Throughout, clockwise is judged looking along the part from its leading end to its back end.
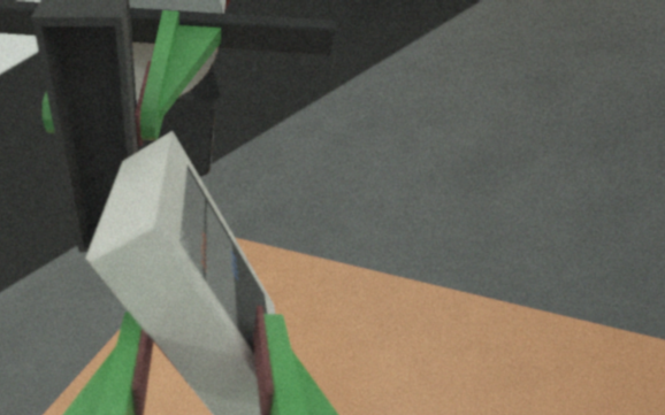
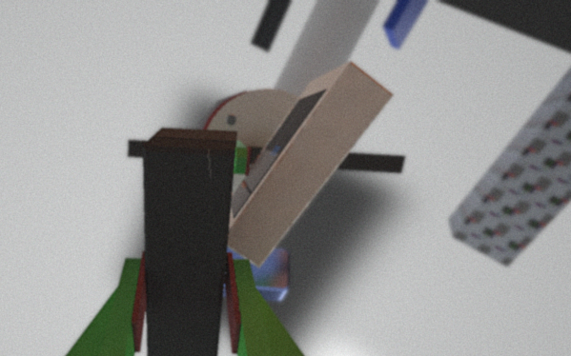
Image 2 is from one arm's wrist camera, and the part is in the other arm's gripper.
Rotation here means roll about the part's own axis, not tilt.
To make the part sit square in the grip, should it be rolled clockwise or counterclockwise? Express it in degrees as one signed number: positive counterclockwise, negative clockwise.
30
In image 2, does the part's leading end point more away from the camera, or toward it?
Toward
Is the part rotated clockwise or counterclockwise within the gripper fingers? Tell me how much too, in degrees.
Clockwise, 30°
